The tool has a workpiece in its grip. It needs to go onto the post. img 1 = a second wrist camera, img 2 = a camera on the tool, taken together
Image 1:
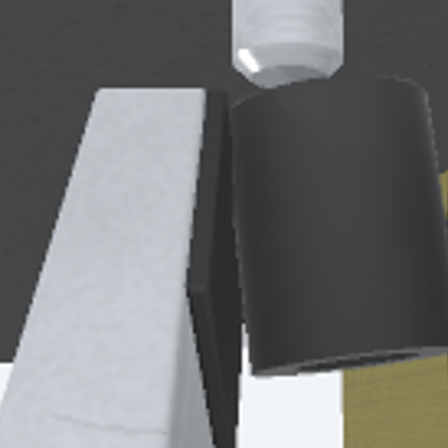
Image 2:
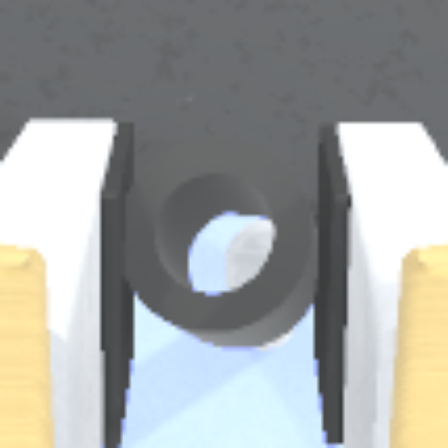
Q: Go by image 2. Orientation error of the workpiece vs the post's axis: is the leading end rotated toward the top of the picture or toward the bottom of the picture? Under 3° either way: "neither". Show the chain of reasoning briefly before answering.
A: Leading end at (239, 263)
20 mm back along its center line: (215, 233)
If it were straight, that would be at (237, 235)
The difference has a component of 1.2 px toward the top of the picture
At about 11.81 px/mm, that's 1.2 / 11.81 = 0.1 mm
Its rear end leans asin(0.1 / 20) = 0° that way
Answer: neither
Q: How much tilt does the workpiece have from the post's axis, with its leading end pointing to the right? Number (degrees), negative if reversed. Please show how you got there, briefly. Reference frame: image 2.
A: Leading end at (239, 263)
20 mm back along its center line: (215, 233)
If it were straight, that would be at (237, 235)
The difference has a component of 22.4 px to the left
At about 11.76 px/mm, that's 22.4 / 11.76 = 1.9 mm
Its rear end leans asin(1.9 / 20) = 5° that way, so its leading end points to the right
Answer: +5
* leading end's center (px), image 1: (325, 107)
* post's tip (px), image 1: (288, 77)
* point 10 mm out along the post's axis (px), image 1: (291, 196)
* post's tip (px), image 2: (269, 262)
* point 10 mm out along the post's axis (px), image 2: (270, 249)
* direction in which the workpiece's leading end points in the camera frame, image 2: [0.03, 0.26, 0.96]
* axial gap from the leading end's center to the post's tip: 2.8 mm
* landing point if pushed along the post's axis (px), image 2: (240, 266)
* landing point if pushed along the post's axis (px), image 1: (324, 75)
